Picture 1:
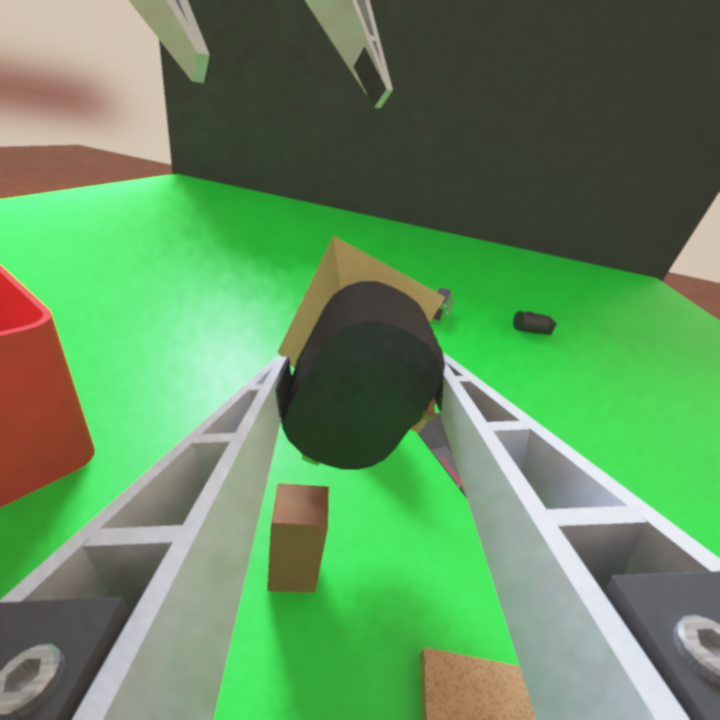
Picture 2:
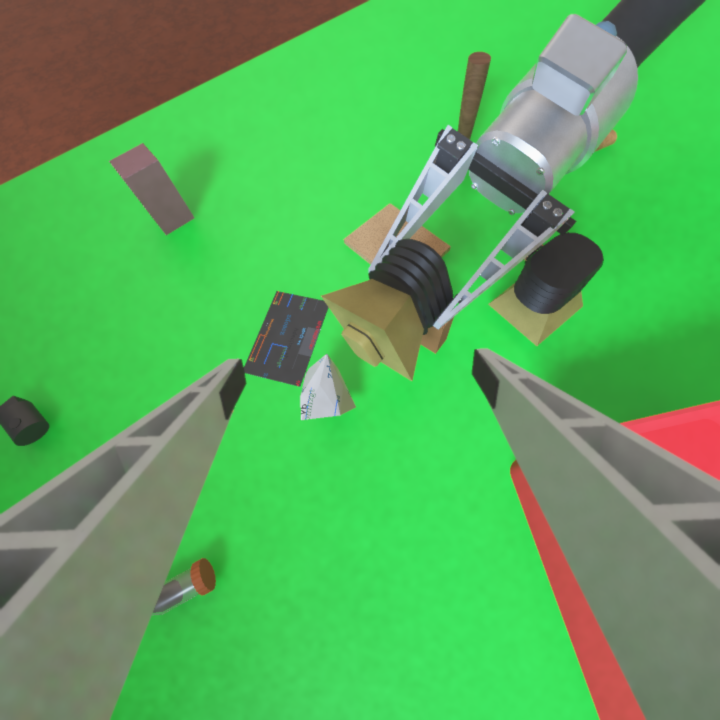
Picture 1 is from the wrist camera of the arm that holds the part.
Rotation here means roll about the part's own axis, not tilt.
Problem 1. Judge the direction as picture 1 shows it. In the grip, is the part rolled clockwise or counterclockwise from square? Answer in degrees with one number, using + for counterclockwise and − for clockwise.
-30

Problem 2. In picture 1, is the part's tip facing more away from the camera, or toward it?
away
